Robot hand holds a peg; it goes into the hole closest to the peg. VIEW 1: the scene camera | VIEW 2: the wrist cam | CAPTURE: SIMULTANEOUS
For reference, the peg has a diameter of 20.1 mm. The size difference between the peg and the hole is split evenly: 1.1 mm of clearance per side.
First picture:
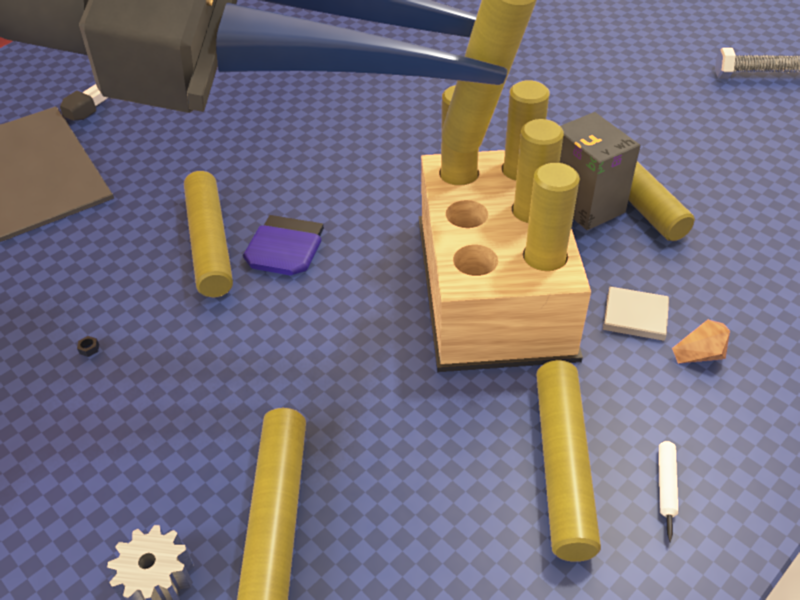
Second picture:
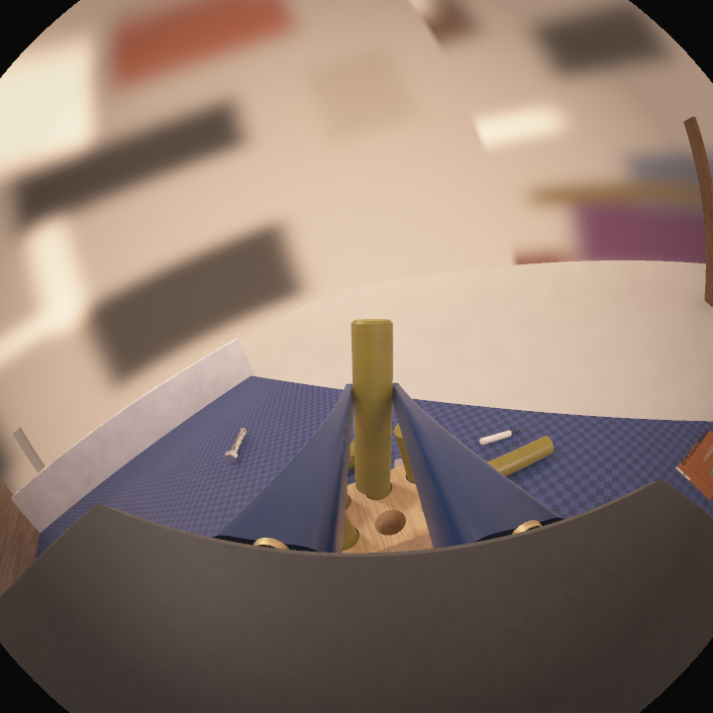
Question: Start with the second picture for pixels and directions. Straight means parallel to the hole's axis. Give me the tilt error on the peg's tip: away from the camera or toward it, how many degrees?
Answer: Toward the camera, 8°

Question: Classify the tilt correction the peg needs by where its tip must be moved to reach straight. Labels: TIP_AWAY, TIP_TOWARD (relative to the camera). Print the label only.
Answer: TIP_AWAY

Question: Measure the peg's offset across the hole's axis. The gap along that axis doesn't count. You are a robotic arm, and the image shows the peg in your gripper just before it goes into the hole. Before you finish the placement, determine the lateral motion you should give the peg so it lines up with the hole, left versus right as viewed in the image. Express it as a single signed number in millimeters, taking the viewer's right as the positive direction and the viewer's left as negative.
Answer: +1.4 mm

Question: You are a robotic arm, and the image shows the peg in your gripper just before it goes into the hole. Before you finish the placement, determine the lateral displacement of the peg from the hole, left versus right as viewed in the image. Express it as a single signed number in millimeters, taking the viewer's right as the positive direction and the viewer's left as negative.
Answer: -1.4 mm

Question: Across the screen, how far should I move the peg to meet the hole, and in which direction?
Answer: 1.4 mm to the right

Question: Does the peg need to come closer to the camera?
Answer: No.

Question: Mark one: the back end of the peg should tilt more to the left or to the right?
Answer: left

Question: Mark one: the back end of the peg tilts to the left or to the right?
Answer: right
